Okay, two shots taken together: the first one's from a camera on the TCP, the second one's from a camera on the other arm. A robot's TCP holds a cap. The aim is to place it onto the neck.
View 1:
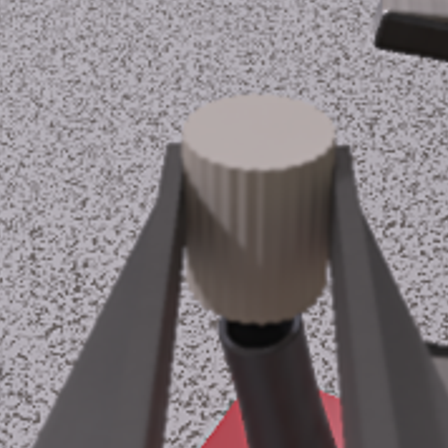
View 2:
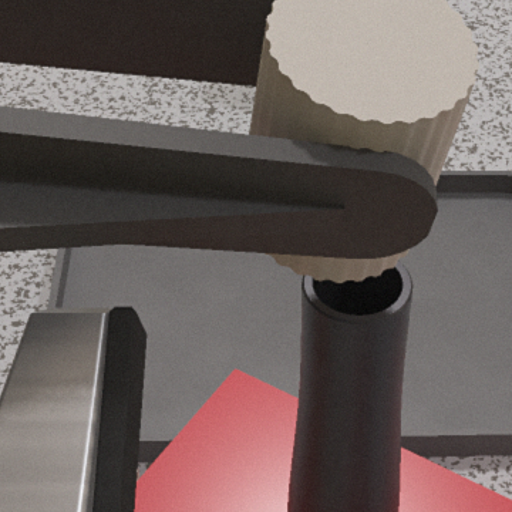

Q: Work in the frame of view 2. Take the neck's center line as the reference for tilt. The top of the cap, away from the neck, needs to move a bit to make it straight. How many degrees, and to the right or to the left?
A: 8° to the left
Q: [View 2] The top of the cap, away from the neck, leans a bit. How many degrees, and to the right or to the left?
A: 8° to the right
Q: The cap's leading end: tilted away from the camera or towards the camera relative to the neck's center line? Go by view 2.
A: Away
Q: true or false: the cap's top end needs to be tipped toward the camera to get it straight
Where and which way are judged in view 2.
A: false
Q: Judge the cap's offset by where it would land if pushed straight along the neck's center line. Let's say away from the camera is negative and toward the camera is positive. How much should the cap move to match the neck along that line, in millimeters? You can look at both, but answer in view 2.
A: -2.0 mm
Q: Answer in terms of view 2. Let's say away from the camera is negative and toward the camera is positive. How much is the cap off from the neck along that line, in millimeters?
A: +2.0 mm
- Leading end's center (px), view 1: (256, 278)
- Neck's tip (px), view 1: (259, 322)
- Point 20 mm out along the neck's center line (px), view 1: (232, 219)
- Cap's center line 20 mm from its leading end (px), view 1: (258, 146)
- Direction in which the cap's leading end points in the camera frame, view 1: [0.01, 0.83, 0.55]
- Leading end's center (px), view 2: (330, 207)
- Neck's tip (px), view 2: (357, 282)
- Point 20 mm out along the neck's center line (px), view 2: (367, 134)
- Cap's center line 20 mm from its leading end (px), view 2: (368, 62)
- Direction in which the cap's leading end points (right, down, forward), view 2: [-0.18, 0.53, 0.83]
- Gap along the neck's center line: 12.3 mm
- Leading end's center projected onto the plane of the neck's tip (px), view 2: (327, 294)
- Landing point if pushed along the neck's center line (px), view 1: (271, 339)
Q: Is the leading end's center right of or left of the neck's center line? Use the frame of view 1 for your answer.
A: Right
